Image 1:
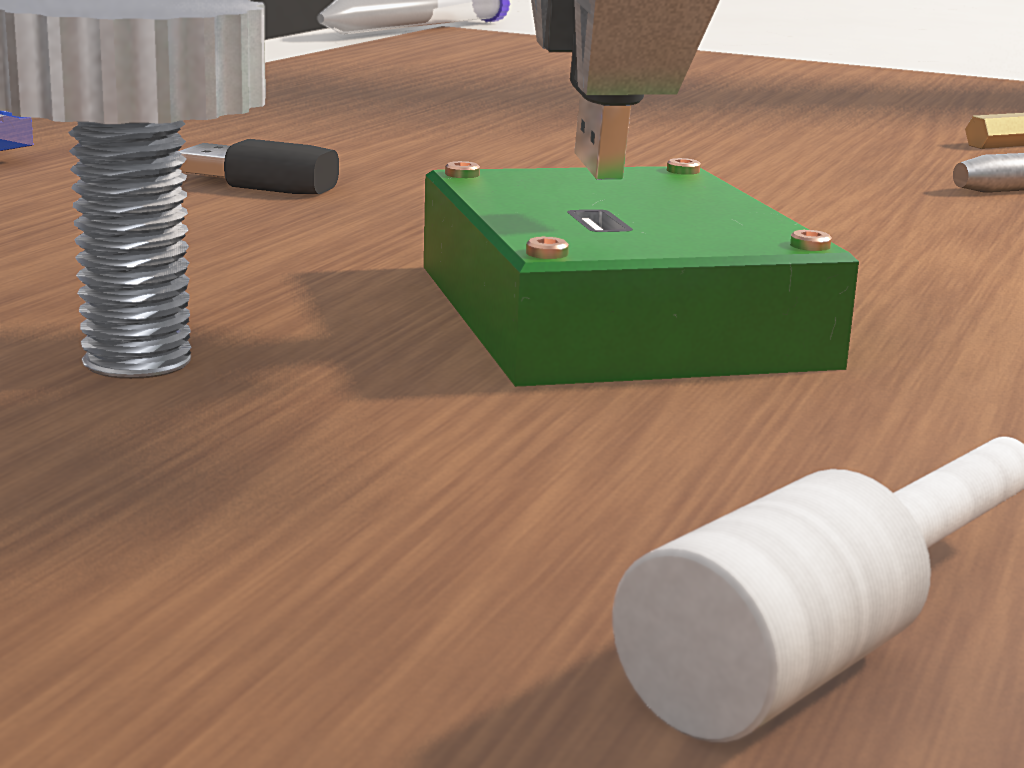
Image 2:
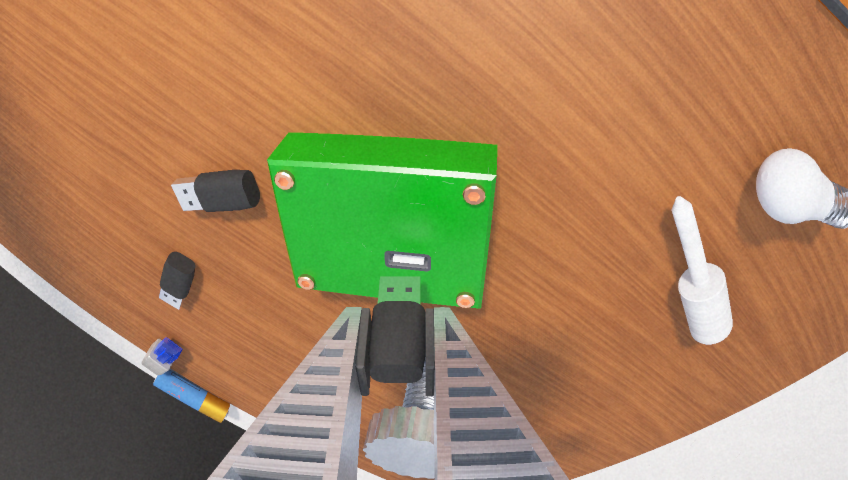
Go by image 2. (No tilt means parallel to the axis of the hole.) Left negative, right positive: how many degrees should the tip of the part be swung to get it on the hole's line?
8.2°

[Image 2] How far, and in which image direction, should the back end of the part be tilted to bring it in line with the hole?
8.2° to the left

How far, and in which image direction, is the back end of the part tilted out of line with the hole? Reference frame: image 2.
8.2° to the right

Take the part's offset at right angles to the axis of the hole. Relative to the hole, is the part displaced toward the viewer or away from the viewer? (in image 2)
Away from the viewer
